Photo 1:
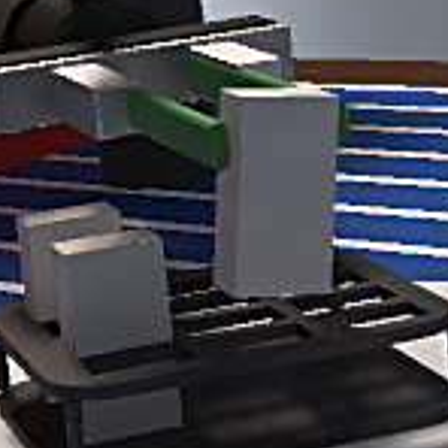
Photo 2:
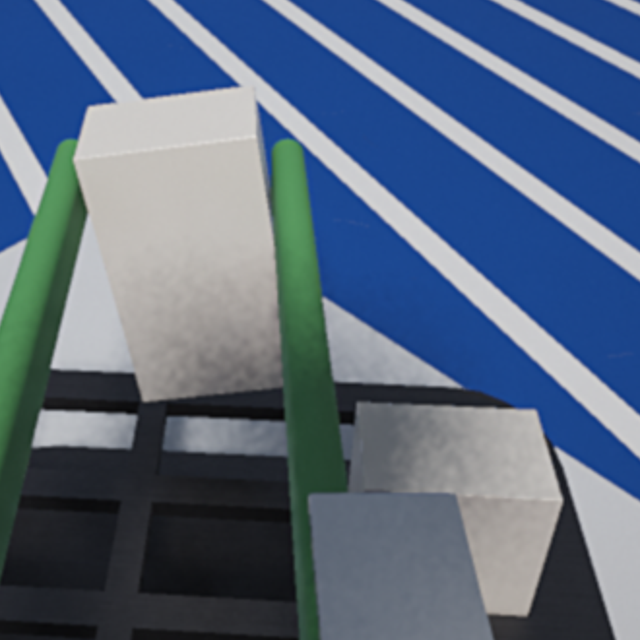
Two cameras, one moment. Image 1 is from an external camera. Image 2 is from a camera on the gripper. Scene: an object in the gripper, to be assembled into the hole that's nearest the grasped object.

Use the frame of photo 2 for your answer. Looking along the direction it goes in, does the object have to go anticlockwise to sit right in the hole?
No
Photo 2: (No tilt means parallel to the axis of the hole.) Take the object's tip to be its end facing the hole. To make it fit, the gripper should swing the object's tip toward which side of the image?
Left
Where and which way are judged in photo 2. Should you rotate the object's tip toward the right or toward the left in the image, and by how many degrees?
Toward the left, 8°
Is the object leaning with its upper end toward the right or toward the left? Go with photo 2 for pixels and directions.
Its upper end is leaning toward the left.
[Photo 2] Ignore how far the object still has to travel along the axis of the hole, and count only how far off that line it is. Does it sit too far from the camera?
Yes.
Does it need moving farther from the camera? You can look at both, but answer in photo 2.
No.
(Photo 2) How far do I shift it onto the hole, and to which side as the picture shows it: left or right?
3.3 mm to the right
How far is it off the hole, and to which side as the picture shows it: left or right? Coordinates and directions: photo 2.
3.3 mm to the left
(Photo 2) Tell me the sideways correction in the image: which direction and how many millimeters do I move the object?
Right, 3.3 mm
